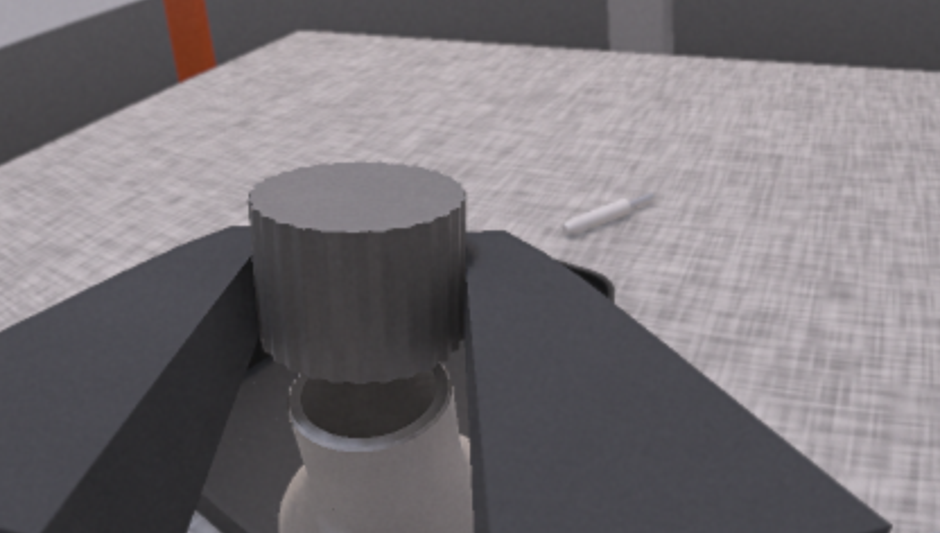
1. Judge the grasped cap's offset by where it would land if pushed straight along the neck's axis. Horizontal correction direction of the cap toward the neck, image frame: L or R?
L

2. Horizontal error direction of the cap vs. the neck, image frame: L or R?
R

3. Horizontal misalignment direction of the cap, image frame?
right

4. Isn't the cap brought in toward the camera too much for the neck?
No

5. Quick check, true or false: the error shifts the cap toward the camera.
False

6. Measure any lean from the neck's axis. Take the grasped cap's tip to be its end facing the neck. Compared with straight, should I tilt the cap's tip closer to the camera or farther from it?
Farther from the camera.

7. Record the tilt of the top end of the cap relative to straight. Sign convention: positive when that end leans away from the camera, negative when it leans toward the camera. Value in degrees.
7°

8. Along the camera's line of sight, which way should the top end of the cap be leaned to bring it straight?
Toward the camera

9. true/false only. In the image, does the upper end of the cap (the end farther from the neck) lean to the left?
false

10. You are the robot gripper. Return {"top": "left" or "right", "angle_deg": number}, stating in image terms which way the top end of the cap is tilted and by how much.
{"top": "right", "angle_deg": 8}

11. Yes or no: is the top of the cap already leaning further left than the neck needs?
no
